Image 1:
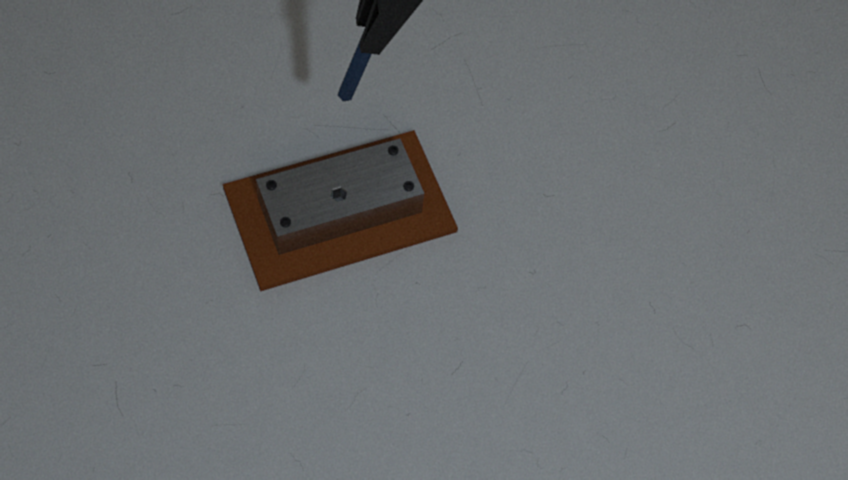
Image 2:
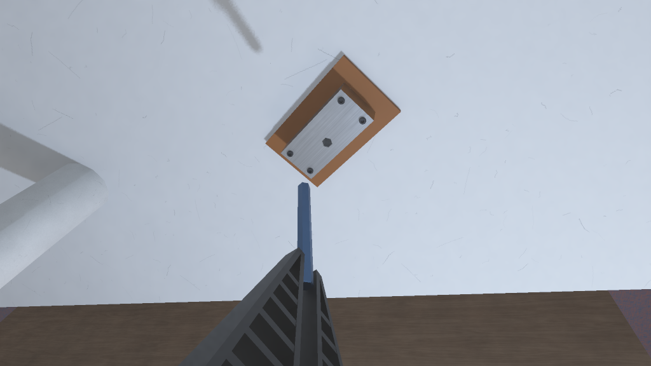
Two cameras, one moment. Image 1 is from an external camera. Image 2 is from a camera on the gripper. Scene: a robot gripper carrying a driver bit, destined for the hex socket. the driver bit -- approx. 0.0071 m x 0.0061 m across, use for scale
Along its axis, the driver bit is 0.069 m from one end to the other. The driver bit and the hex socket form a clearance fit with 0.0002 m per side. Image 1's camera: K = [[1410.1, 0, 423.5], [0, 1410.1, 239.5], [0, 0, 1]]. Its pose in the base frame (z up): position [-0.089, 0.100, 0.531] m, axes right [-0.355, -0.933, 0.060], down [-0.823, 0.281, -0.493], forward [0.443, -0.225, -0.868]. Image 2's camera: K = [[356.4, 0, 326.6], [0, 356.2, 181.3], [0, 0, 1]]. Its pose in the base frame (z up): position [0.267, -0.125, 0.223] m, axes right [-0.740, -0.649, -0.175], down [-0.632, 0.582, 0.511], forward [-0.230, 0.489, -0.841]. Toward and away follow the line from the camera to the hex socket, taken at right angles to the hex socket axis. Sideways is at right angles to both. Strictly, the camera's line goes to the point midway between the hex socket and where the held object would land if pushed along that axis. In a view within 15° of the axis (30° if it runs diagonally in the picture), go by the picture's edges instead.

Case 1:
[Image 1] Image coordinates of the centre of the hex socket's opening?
(339, 194)

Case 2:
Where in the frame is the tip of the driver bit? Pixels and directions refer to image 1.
(345, 94)

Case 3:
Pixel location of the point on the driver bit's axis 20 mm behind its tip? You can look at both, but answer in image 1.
(354, 73)

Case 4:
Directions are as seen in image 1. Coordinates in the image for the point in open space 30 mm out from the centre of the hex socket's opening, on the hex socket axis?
(339, 158)

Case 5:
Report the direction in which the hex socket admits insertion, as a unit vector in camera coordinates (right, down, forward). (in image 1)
[-0.06, 0.49, 0.87]

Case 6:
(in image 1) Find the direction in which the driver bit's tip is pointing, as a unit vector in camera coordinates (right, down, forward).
[-0.23, 0.32, 0.92]

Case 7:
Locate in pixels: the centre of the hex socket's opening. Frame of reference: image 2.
(326, 142)

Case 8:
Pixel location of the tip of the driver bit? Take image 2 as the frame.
(303, 186)

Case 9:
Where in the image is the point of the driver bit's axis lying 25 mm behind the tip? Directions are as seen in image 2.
(304, 215)

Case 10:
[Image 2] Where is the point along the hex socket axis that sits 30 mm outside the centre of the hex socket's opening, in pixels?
(319, 161)

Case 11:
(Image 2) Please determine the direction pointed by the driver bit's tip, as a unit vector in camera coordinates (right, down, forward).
[-0.06, -0.58, 0.81]

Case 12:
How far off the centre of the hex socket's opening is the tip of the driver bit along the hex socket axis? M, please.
0.0705 m

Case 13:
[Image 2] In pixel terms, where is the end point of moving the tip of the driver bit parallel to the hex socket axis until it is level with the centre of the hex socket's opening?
(326, 136)

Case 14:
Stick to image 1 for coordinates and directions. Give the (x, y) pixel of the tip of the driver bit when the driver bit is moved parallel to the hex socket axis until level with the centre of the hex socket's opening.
(343, 185)

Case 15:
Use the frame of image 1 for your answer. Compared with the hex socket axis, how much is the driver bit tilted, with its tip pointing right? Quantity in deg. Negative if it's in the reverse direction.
-10

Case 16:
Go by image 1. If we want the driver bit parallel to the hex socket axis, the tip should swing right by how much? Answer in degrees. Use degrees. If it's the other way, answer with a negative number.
10

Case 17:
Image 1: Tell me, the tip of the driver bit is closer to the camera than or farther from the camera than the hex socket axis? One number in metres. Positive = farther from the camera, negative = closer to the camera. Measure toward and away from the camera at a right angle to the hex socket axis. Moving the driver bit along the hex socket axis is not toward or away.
0.0048

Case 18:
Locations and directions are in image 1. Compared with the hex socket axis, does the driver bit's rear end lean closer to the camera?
Yes
